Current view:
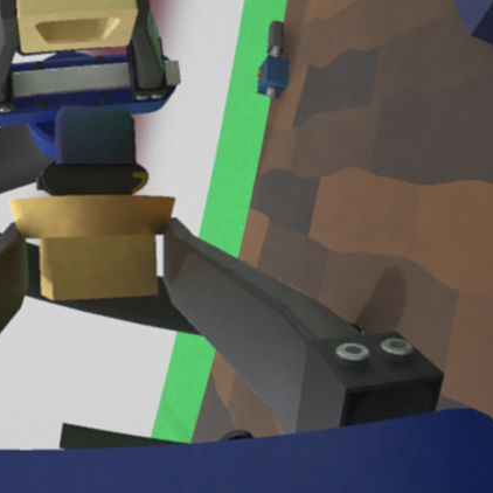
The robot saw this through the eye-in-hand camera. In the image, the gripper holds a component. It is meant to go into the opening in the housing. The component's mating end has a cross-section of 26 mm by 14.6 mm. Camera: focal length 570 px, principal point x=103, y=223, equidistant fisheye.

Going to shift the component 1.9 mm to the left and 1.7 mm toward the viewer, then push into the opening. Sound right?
Not yet. Swing the component's tail end 5 deg to the right and 6 deg toward the viewer, pivoting on its tip. Turn it 9 deg anticlockwise, as seen from its tail end. Then make that move, and push it straight in.
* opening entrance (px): x=76, y=31
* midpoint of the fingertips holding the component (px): x=95, y=251
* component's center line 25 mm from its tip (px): x=93, y=185
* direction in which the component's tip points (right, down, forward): [-0.03, -1.00, 0.04]
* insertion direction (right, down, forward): [-0.11, -0.98, 0.15]
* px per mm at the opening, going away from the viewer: 1.3
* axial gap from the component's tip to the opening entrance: 29.1 mm
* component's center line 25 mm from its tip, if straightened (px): x=99, y=184
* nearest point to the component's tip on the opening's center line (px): x=85, y=109
